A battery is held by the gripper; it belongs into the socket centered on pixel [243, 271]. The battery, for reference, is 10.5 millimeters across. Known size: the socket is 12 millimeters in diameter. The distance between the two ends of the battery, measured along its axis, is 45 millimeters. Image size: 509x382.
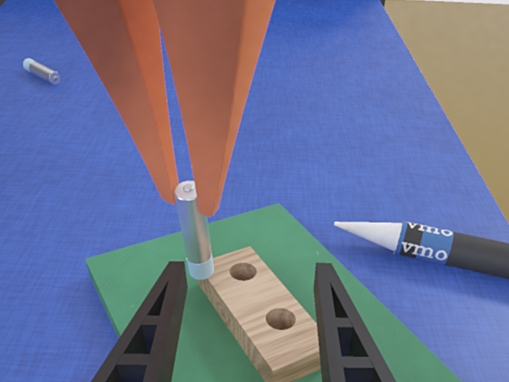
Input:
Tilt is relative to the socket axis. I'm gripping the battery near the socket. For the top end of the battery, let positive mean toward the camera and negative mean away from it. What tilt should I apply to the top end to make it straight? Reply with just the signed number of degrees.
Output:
-8
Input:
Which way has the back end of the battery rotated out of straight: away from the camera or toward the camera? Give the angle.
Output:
Toward the camera, 8°
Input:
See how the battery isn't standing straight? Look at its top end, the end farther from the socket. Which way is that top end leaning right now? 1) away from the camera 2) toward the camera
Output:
2
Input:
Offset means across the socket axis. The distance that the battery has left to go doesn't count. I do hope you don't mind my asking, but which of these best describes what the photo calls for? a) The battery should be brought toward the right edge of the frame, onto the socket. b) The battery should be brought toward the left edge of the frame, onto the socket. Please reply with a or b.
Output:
a
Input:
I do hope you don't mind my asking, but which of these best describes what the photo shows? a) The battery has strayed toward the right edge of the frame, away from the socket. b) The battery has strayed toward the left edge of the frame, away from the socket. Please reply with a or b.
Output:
b
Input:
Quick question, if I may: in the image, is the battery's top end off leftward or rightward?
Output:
It is off 3° leftward.
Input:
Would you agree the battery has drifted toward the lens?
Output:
Yes
